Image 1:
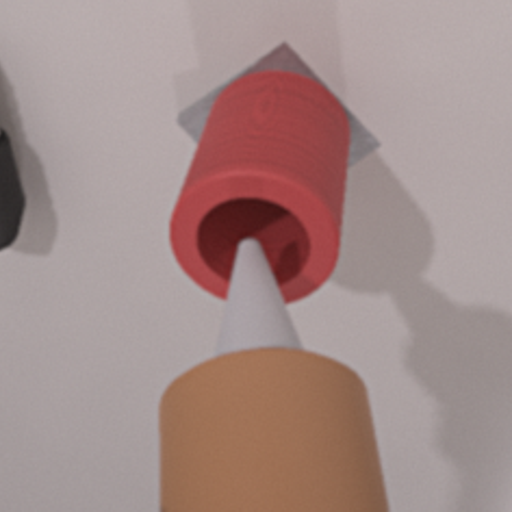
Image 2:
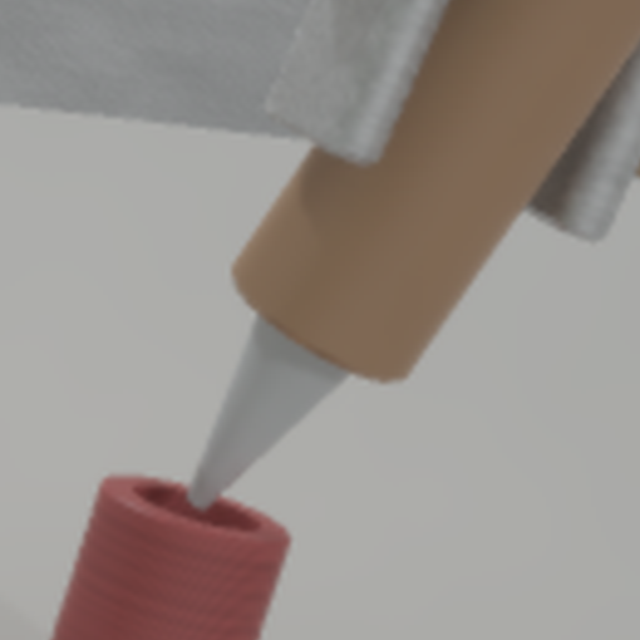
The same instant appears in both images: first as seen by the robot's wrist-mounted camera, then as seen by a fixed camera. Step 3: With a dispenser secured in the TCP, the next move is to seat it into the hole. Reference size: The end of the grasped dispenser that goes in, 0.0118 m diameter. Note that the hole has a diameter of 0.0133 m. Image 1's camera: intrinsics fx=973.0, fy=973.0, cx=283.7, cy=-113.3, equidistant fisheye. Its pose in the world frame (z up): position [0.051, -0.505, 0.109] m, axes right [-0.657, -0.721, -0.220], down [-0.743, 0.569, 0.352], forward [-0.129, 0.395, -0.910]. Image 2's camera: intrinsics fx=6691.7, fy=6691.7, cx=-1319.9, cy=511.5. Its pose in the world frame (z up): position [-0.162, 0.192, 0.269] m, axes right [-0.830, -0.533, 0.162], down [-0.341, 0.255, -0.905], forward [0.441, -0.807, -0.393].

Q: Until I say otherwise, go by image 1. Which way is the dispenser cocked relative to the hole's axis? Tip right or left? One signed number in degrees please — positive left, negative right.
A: 13.1
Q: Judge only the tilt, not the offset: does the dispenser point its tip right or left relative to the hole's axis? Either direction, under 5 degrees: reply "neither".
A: left
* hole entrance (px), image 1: (253, 244)
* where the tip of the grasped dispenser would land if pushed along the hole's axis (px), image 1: (250, 244)
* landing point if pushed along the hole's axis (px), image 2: (194, 507)
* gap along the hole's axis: 0.5 mm
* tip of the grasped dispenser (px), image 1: (249, 246)
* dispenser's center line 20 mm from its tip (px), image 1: (262, 389)
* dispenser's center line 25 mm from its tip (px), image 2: (333, 300)
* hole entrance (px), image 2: (197, 507)
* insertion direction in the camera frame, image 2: [-0.24, 0.93, 0.26]
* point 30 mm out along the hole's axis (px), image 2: (287, 228)
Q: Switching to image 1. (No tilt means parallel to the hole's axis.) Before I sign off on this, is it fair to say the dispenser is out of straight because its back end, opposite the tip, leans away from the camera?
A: Yes
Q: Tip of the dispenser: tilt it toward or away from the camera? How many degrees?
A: Away, 9.1°
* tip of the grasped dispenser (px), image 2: (195, 502)
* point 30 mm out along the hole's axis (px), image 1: (208, 432)
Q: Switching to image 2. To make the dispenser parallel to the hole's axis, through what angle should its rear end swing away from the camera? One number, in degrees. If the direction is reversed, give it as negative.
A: 3.2
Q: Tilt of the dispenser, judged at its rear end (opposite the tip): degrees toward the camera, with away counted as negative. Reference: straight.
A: 3.2°
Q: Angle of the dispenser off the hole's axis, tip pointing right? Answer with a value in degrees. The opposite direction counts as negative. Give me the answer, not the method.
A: -15.6
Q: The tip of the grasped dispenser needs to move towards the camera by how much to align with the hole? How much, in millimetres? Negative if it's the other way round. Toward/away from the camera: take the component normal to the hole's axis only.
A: -0.2
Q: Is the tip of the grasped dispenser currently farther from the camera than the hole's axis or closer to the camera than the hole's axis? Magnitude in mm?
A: 0.2 mm closer
